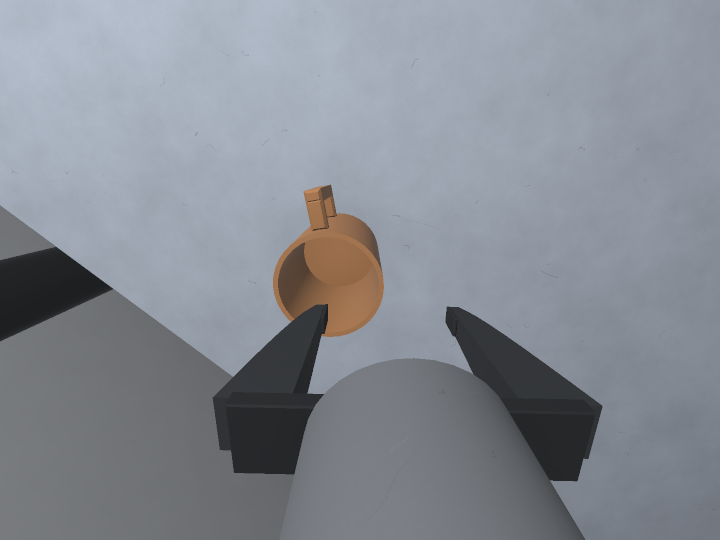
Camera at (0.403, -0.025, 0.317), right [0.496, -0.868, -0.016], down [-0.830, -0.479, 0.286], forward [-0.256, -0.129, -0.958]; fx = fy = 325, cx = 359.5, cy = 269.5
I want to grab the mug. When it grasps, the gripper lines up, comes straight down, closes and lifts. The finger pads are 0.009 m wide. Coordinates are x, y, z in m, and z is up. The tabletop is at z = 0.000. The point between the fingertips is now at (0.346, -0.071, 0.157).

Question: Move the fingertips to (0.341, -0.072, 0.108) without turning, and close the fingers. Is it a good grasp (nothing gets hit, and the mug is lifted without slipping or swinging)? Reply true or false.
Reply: false

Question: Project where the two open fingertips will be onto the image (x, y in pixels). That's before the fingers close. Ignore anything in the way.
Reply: (333, 289) and (425, 290)

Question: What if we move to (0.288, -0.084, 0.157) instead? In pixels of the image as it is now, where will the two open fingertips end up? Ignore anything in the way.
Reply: (300, 400) and (407, 402)

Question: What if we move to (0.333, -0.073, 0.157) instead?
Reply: (318, 332) and (433, 334)
